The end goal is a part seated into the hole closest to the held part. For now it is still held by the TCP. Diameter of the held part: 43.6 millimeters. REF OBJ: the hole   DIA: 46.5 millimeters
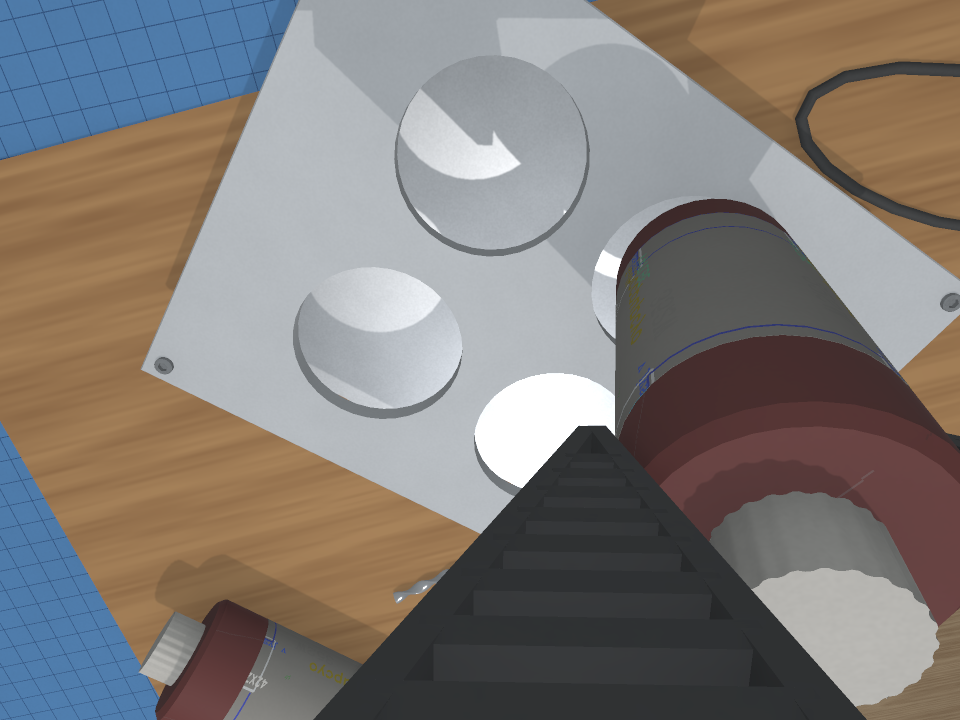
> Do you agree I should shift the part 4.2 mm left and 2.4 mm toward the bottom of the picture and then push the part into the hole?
No. Swing the part's rear end 9.8 deg right, pivoting on its leading end. Then make that move, and push it straight in.
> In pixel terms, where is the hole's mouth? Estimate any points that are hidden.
(681, 285)
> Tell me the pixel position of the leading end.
(704, 283)
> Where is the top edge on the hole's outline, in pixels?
(695, 195)
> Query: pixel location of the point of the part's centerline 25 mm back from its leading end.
(717, 324)
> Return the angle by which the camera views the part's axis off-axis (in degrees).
22.1
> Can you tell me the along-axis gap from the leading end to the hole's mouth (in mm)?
4.6
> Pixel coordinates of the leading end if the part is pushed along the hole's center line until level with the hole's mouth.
(699, 276)
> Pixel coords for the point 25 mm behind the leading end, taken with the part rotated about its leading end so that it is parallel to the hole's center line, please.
(738, 325)
